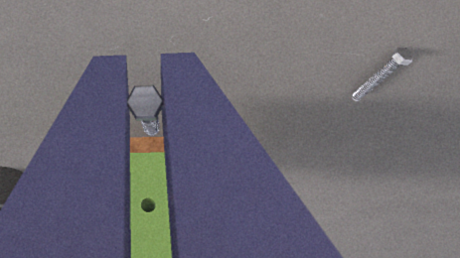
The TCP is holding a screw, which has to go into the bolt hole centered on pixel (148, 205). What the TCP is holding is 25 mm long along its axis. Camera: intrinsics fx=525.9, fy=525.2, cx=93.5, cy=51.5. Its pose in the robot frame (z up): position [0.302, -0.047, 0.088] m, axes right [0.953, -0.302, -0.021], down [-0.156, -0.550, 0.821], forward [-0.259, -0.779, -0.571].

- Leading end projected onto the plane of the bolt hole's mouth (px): (153, 220)
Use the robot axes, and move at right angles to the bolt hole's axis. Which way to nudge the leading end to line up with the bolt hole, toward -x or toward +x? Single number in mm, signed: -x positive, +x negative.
+1.3
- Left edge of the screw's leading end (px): (143, 127)
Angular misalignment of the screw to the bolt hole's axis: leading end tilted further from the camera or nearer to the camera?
Further
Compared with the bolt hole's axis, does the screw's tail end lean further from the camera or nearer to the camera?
Nearer
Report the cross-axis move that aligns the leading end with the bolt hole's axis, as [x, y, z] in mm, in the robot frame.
[-1.3, 0.3, -4.3]
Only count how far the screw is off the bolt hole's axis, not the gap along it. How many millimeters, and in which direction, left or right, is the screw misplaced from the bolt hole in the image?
1.3 mm, right
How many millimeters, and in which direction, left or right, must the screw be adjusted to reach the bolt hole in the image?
1.3 mm, left
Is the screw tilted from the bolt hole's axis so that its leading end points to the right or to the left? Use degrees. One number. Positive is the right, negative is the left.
+2.4
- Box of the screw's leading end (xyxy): [143, 119, 159, 135]
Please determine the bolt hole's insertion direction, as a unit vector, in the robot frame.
[-0.21, -0.98, 0.00]
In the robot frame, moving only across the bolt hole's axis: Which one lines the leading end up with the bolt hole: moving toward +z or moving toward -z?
-z
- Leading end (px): (151, 127)
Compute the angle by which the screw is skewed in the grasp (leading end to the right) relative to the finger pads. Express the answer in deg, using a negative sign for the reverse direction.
+2.5
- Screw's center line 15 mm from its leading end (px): (148, 113)
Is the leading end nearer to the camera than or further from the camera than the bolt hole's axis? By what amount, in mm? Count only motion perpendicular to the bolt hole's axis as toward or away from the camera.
Nearer, 4.3 mm
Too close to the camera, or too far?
Too close.
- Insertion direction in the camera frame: [0.10, 0.57, 0.82]
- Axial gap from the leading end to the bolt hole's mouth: 55.3 mm
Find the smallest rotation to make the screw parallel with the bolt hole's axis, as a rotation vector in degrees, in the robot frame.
[-18, 4, -3]
